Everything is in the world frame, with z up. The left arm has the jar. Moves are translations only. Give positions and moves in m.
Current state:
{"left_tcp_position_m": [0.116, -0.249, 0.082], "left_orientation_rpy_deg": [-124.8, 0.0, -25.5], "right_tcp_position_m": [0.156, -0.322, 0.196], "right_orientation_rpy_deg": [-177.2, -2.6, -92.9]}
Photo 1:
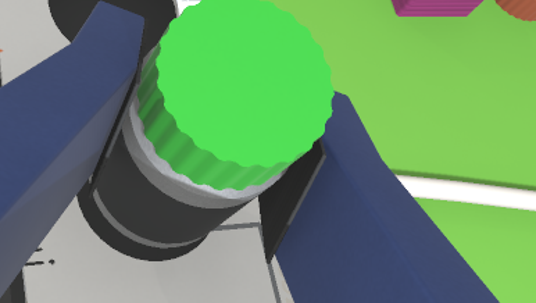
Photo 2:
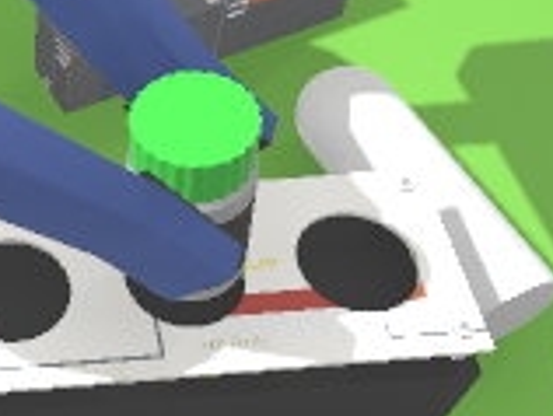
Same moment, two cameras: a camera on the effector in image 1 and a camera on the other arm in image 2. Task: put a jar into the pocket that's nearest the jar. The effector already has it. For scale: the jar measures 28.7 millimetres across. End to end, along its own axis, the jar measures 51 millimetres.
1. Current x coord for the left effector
0.116 m
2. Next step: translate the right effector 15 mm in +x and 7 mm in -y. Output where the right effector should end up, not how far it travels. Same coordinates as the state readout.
[0.171, -0.329, 0.196]
